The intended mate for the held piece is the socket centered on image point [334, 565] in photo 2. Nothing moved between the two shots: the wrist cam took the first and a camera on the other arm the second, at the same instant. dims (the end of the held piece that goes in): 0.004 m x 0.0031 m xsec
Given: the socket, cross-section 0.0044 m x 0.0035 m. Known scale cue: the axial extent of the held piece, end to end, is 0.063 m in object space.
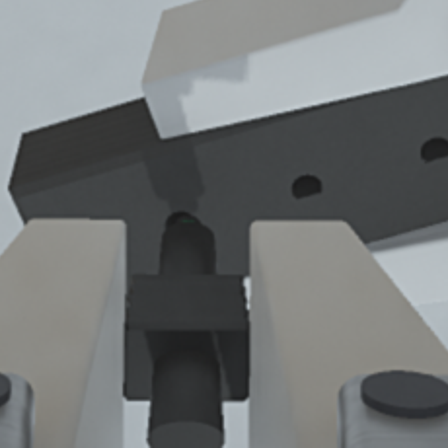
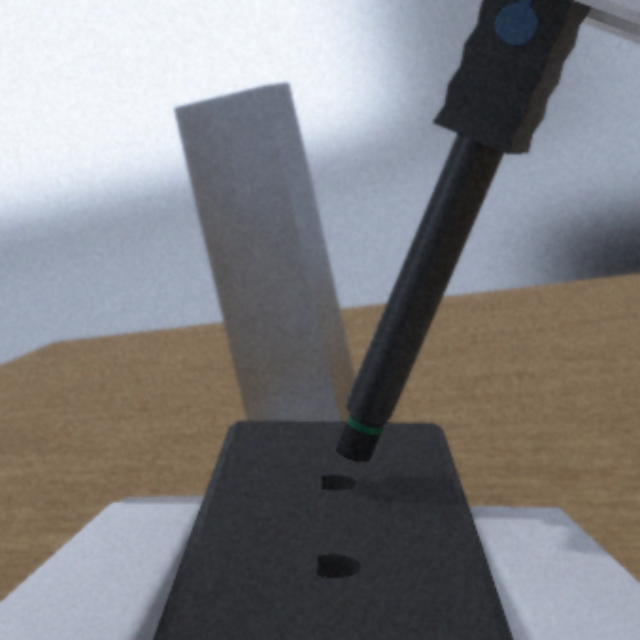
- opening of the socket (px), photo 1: x=307, y=188
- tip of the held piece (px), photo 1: x=188, y=229
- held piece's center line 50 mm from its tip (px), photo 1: x=186, y=375
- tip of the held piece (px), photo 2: x=351, y=451
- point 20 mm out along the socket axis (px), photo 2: x=336, y=317
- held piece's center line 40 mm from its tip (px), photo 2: x=518, y=54
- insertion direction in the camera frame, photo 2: [-0.01, 0.99, 0.12]
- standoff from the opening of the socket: 3.6 mm
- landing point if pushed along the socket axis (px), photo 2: x=350, y=488
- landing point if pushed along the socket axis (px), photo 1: x=188, y=213
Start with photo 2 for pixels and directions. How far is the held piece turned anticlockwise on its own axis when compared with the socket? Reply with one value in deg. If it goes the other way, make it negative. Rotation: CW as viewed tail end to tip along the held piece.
-19
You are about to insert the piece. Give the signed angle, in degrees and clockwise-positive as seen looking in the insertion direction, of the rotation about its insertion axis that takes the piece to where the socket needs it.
-19°
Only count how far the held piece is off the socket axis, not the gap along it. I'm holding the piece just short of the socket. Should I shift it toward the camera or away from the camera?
I should shift it toward the camera.
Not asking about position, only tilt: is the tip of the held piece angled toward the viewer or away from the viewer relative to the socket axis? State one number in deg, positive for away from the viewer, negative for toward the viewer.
6
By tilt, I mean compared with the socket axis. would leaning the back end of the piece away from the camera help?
yes
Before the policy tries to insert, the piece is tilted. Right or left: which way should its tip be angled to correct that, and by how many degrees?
Right, 21 degrees
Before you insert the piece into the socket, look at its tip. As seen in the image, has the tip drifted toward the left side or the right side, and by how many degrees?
The left side, 21 degrees
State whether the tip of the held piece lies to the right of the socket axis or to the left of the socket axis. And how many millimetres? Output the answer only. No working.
right, 1.3 mm
